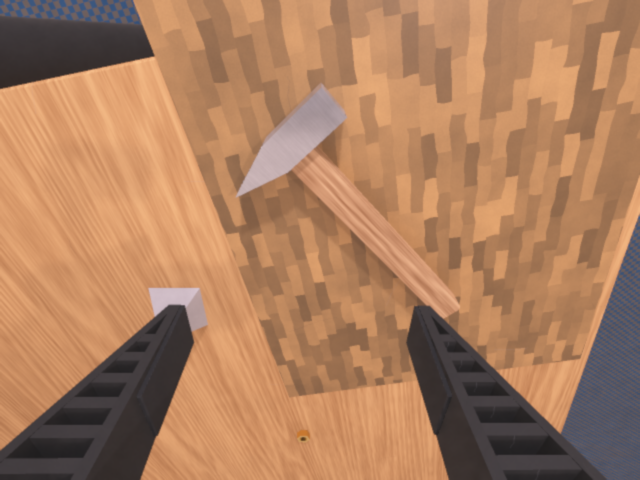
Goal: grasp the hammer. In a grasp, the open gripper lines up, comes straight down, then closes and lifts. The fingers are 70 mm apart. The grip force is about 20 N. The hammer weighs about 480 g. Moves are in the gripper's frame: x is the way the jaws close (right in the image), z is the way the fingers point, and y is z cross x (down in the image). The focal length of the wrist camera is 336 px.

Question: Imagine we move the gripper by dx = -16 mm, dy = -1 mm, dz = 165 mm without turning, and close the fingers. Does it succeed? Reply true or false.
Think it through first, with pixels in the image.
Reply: Open fingertips: (238, 158) and (333, 159)
Their height above the table: 22 mm
Way in: clear.
The fingers overlap it by 4 mm from their tips.
Width at the pads: 44 mm
Once gripped, the pads press on it about 10° from head-on.
Weight: about 480 g
Center of mass: (305, 154), 21 mm horizontally from the middle of where it's gripped
The pads can hold that.
Answer: true

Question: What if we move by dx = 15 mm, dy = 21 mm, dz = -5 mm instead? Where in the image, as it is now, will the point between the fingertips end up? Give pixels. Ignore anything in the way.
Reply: (344, 380)

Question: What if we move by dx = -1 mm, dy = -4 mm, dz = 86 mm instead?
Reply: (304, 199)
